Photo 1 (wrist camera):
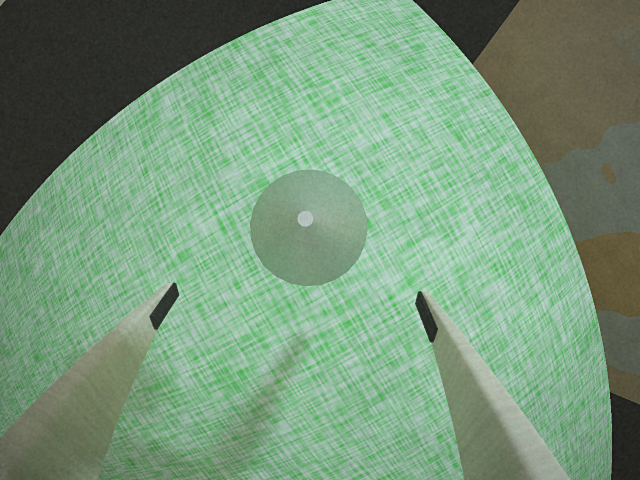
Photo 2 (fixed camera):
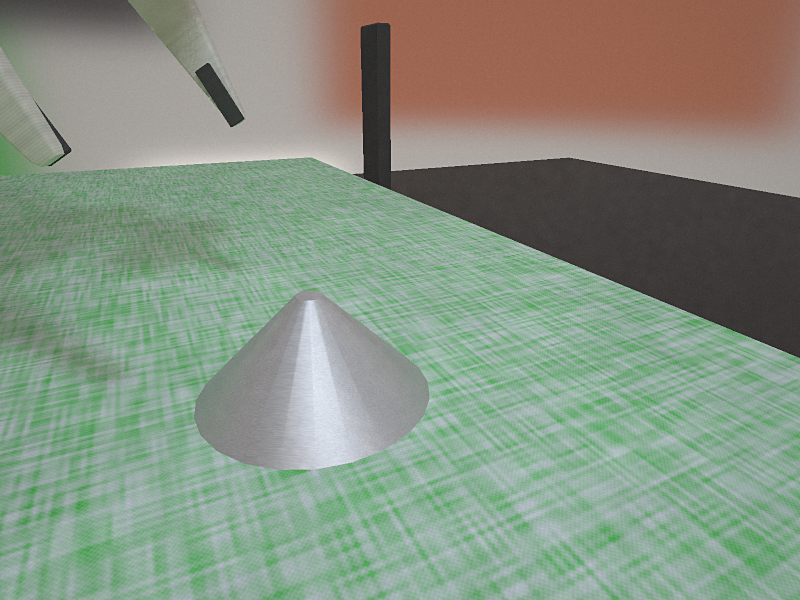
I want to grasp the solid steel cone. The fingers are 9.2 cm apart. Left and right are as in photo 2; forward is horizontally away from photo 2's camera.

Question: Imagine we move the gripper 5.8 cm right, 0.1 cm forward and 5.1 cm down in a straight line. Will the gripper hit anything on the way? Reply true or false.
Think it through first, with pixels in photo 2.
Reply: Path of the gripper's tip: [175, 135] to [382, 303]
Height above the table: 8.1 cm to 3.0 cm
Nothing is in the way.
Answer: false
